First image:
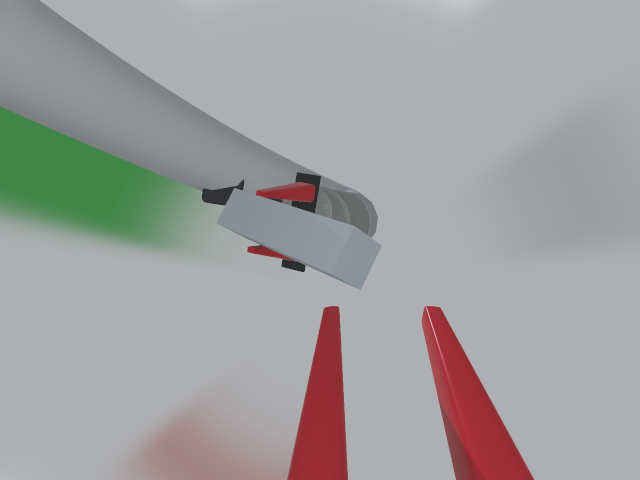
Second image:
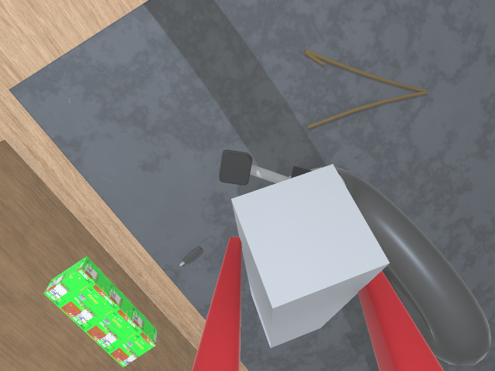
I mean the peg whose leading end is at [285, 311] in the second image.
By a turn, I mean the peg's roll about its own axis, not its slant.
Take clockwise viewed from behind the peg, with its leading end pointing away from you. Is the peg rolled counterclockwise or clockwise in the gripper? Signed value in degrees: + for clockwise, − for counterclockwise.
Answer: -19.7
